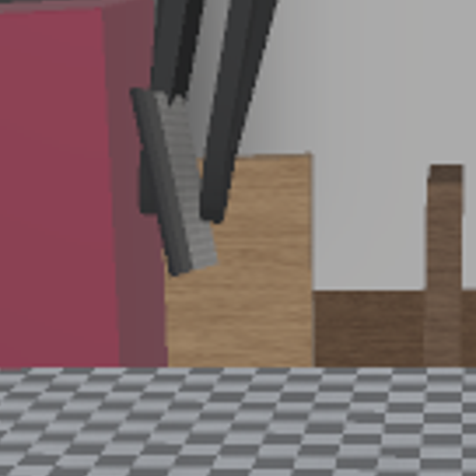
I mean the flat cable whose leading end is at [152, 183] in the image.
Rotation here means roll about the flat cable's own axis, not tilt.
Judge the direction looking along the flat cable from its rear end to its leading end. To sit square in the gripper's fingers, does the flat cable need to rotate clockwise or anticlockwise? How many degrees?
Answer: 20° anticlockwise
